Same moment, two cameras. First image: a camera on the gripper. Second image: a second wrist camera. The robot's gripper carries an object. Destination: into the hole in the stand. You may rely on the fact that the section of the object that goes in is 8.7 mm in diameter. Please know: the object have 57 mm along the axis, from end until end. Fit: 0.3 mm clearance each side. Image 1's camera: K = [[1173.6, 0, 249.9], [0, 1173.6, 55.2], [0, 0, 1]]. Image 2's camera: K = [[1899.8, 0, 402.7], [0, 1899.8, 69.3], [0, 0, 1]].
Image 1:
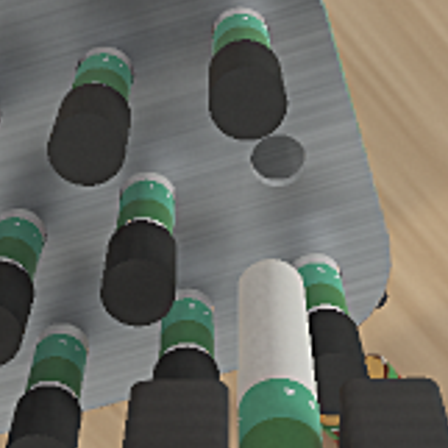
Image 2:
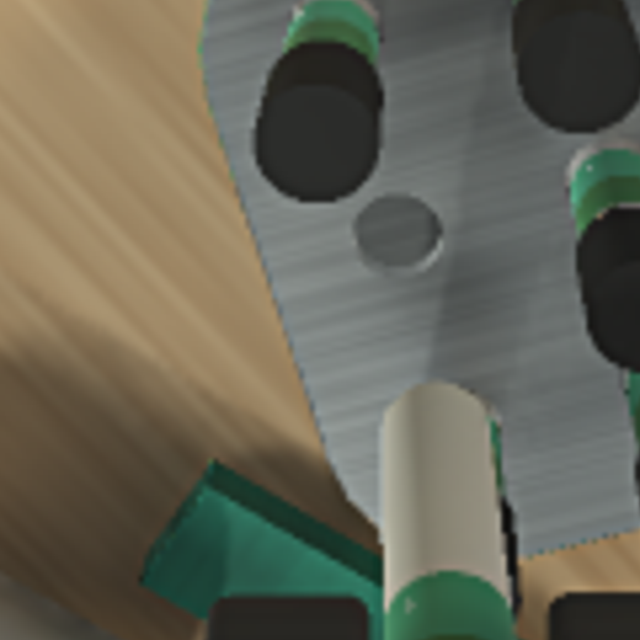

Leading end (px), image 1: (270, 285)
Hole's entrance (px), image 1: (278, 160)
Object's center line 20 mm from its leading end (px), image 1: (275, 371)
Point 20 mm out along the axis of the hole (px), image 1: (286, 213)
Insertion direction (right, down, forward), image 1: [-0.04, -0.30, 0.95]
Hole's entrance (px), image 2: (397, 236)
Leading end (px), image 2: (435, 425)
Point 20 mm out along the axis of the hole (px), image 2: (394, 321)
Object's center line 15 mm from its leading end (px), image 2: (441, 523)
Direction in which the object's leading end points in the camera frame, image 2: [-0.01, -0.30, 0.95]
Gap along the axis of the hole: 41 mm
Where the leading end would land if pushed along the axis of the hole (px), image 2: (433, 230)
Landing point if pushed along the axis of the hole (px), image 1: (256, 164)

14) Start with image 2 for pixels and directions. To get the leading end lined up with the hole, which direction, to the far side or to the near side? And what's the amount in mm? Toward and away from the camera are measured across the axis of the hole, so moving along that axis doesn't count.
Far side, 1 mm

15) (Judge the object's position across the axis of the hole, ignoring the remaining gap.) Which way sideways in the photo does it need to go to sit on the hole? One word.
left
